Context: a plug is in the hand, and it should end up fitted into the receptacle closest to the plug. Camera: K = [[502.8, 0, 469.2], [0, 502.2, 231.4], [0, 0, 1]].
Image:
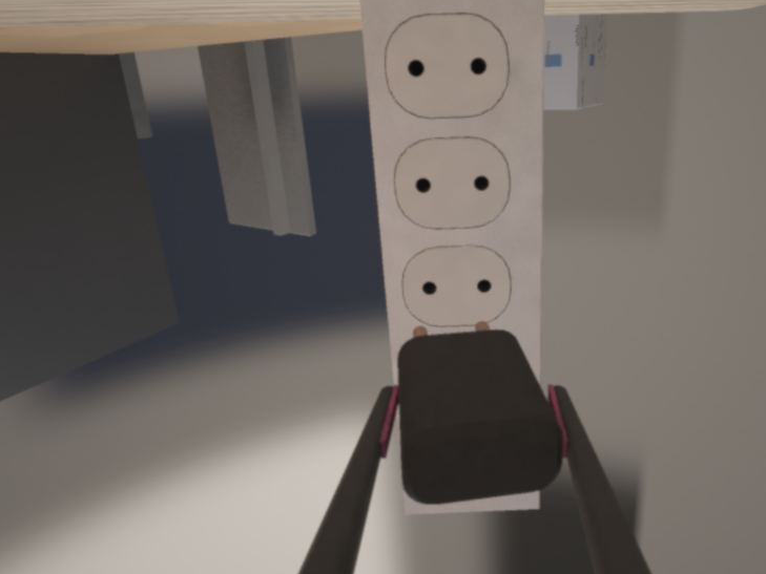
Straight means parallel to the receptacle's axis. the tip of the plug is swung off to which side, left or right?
left

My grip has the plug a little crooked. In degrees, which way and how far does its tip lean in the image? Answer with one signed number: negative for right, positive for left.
8°

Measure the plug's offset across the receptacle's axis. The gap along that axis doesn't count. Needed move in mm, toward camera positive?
4.4 mm

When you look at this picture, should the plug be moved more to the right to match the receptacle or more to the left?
right

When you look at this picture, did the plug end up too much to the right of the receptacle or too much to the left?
left

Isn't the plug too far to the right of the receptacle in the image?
No

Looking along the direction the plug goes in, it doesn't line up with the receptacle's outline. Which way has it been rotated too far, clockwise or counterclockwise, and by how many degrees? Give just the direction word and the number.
clockwise 2

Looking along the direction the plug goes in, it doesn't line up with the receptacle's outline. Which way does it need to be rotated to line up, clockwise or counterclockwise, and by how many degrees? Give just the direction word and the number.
counterclockwise 2
